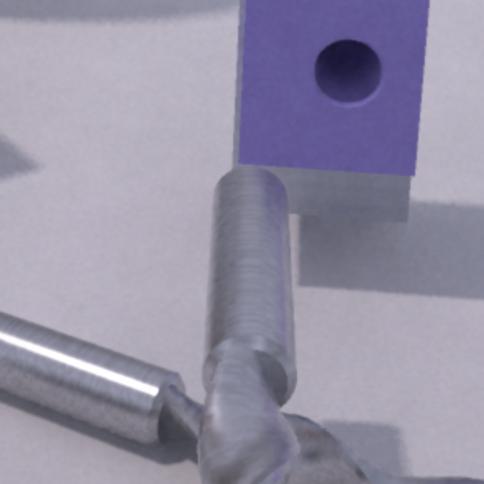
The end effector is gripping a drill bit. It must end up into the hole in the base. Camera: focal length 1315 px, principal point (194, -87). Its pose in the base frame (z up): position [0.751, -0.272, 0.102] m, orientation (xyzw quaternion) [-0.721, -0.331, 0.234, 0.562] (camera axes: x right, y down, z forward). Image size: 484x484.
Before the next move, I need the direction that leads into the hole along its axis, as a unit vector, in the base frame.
[-0.68, 0.74, 0.00]
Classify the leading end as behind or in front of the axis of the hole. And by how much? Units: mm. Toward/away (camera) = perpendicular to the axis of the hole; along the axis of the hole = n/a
behind, 4.1 mm
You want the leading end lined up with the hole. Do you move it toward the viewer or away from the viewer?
toward
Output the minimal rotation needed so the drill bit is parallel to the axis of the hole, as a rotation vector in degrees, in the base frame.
[-1, -1, -3]
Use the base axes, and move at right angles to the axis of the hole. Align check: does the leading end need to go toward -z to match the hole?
no
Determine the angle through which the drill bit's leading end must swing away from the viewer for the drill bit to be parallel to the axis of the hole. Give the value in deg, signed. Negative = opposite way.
1
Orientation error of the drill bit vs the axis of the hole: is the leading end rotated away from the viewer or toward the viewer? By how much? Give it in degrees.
toward, 1 degree
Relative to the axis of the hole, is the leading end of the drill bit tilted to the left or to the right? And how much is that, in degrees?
left, 3 degrees
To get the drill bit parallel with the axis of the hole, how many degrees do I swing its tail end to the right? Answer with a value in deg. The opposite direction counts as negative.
-3
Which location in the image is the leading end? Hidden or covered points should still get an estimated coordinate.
(250, 196)
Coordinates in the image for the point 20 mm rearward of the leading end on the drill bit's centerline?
(249, 290)
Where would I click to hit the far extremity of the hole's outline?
(346, 104)
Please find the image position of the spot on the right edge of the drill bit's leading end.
(280, 197)
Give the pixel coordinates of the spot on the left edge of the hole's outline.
(313, 71)
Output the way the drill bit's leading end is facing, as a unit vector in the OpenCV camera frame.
[0.04, -0.28, 0.96]
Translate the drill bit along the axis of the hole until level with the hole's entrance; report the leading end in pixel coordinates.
(260, 96)
